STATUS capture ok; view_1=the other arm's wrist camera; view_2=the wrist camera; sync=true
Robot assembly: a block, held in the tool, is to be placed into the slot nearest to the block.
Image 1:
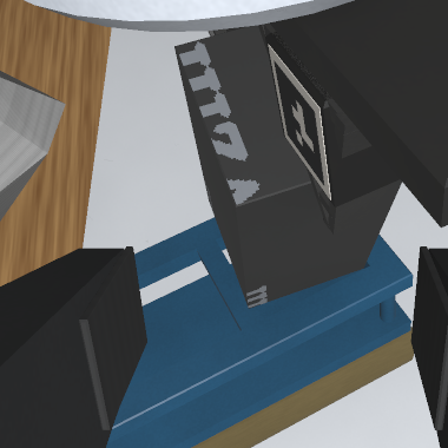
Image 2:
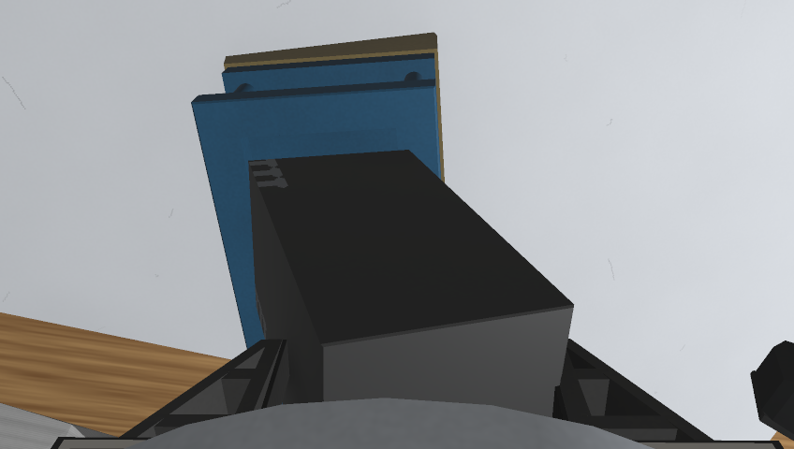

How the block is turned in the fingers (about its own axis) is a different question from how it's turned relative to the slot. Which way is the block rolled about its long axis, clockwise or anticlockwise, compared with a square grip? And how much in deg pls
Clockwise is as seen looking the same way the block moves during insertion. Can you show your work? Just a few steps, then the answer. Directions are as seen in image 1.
Across its tip, its midline runs from (228, 253) to (340, 216)
Square in the fingers, that would run from (230, 258) to (339, 212)
So it's rolled about 5° clockwise
=> 5 deg clockwise

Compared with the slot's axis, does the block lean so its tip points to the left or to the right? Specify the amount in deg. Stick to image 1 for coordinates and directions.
6 deg left

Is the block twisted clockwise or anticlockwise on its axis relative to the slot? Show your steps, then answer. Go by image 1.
Across its tip, its midline runs from (228, 253) to (340, 216)
Matched to the slot, that would run from (231, 260) to (337, 209)
So it's rolled about 7° clockwise
=> clockwise

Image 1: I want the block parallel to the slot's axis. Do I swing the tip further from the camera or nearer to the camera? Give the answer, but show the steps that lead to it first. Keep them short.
If it were straight, the block would be seen about 42° from end-on
It's seen about 22° from end-on
Its rear end leans 42 - 22 = 20° nearer to the camera, so its tip points further from the camera
=> nearer

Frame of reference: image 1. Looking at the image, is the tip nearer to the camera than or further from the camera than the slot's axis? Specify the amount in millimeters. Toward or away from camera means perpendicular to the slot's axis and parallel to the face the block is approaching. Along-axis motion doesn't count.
2.4 mm nearer

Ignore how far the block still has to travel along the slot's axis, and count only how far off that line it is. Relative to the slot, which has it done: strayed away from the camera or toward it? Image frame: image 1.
toward

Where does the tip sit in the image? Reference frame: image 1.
(285, 234)

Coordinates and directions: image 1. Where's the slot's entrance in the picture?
(290, 252)

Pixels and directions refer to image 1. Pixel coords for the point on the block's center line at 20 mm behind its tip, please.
(287, 205)

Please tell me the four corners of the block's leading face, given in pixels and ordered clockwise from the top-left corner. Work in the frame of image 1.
(208, 201), (319, 166), (363, 268), (248, 309)

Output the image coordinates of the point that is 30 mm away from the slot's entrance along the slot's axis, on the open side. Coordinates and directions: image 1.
(274, 181)

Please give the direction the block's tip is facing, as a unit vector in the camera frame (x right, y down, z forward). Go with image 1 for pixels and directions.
[-0.06, 0.28, 0.96]

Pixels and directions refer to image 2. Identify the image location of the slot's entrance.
(327, 204)

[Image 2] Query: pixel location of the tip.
(331, 228)

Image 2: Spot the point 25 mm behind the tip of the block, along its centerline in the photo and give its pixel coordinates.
(362, 282)

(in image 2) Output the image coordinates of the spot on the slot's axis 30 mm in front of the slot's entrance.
(307, 270)

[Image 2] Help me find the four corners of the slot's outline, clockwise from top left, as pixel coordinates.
(240, 137), (396, 128), (407, 264), (266, 271)

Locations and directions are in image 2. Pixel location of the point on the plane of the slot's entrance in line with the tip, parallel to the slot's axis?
(337, 206)

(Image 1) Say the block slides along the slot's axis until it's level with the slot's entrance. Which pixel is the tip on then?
(290, 258)
